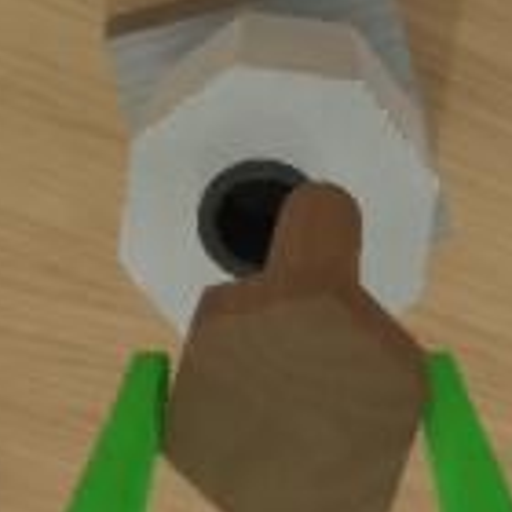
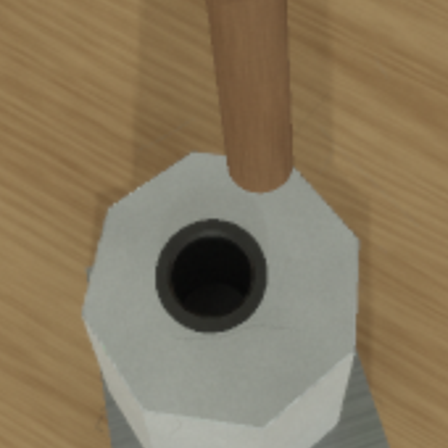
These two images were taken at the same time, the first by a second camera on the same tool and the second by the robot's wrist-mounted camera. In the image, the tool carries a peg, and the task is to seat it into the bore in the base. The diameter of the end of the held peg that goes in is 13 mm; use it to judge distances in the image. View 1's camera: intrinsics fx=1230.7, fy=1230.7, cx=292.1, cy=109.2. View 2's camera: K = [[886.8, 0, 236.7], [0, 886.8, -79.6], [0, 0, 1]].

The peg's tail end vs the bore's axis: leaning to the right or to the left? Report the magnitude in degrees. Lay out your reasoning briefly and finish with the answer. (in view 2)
Tip at (260, 163)
30 mm back along its center line: (252, 66)
If it were straight, that would be at (261, 76)
The difference has a component of 9.1 px to the left
At about 5.79 px/mm, that's 9.1 / 5.79 = 1.6 mm
Its tail end leans asin(1.6 / 30) = 3° that way, so its tip points to the right
So: 3° left

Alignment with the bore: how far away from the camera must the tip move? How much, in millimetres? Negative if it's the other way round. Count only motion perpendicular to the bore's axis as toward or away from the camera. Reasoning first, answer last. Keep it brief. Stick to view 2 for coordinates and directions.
View 2: tip at (260, 163), bore at (211, 272)
View 1: tip at (320, 220), bore at (261, 222)
Let g be the gap along the axis, d the offset away from view 2's camera, and s the offset to the right in view 2
s ≈ 10.5 mm
In view 2 it looks 18.9 mm out along the axis: 0.38 g + 0.92 d - 0.06 s = 18.9
In view 1 it looks -1.2 mm out along the axis: 0.36 g - 0.93 d - 0.12 s = -1.2
Solving: g = 26.6 mm, d = 10.2 mm
So: -10.2

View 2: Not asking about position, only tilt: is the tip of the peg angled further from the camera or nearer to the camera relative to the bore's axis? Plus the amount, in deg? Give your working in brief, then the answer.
Tip at (260, 163)
30 mm back along its center line: (252, 66)
If it were straight, that would be at (261, 76)
The difference has a component of 10.7 px further from the camera
At about 4.84 px/mm, that's 10.7 / 4.84 = 2.2 mm
Its tail end leans asin(2.2 / 30) = 4° that way, so its tip points nearer to the camera
So: 4° nearer
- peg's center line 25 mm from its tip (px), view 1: (313, 272)
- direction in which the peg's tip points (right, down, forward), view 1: [0.07, -0.20, 0.98]
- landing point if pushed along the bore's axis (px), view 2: (259, 224)
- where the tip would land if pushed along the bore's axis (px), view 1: (319, 167)

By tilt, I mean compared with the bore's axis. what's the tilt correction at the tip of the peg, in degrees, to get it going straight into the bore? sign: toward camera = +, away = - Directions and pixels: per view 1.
+4°

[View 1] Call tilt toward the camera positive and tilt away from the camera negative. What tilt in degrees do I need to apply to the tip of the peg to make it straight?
+4°
